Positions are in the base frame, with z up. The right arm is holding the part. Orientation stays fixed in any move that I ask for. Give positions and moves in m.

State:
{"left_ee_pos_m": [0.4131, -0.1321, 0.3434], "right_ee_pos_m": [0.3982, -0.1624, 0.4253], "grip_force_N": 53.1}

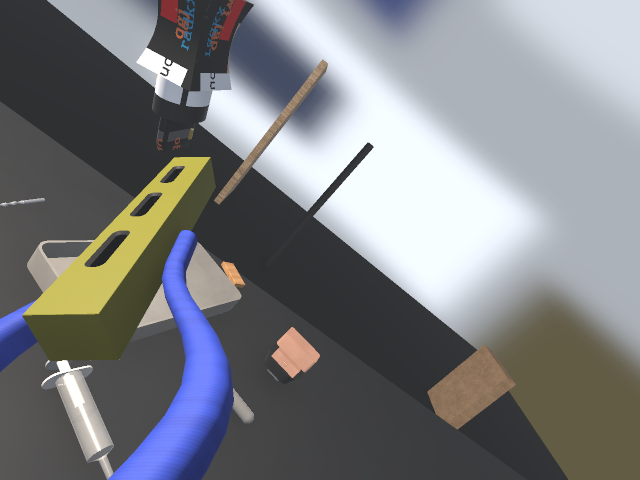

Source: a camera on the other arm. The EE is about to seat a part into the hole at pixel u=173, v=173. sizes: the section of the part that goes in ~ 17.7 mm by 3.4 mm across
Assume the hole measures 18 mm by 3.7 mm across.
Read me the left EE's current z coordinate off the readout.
0.3434 m
